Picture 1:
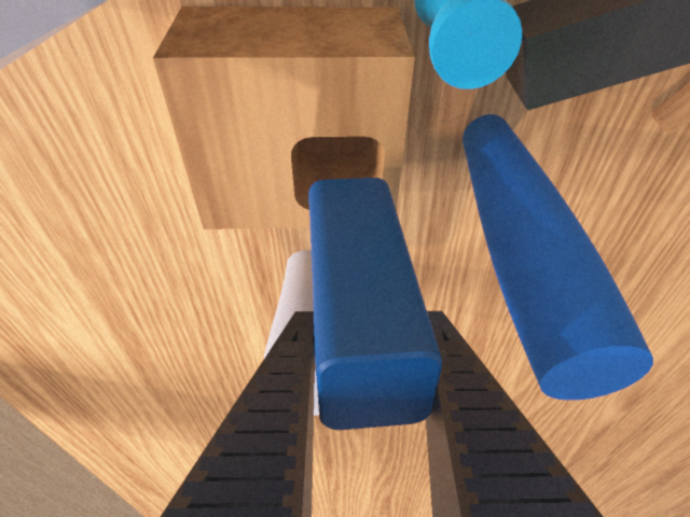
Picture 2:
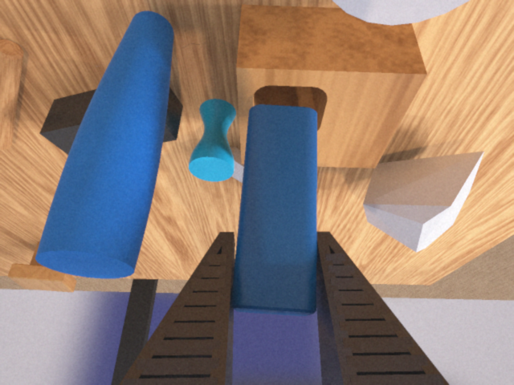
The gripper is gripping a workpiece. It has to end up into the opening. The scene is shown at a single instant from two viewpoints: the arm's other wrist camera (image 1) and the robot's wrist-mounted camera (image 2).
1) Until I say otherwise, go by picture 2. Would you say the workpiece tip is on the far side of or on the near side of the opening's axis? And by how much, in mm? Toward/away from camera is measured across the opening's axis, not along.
near side, 6 mm

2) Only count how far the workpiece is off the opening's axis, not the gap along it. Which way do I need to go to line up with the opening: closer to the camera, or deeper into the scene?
Deeper into the scene.

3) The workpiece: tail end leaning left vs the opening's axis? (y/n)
yes

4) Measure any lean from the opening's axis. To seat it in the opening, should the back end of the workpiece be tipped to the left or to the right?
right

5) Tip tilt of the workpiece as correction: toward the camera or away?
As correction, the tip should be tilted 7.4° away from the camera.

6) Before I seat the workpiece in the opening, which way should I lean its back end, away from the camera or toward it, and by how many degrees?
Toward the camera, by 7.4 degrees.
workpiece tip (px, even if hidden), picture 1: (349, 211)
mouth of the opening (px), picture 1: (337, 176)
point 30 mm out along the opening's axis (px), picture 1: (341, 245)
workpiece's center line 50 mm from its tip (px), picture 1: (369, 339)
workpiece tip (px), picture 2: (281, 124)
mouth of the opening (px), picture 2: (288, 113)
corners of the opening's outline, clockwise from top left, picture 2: (252, 84), (330, 87), (317, 136), (252, 134)
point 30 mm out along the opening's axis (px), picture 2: (289, 178)
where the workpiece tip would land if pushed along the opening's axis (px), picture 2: (281, 102)
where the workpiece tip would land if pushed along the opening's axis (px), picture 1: (347, 190)

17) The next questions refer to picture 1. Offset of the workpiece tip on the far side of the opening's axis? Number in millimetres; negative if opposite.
6
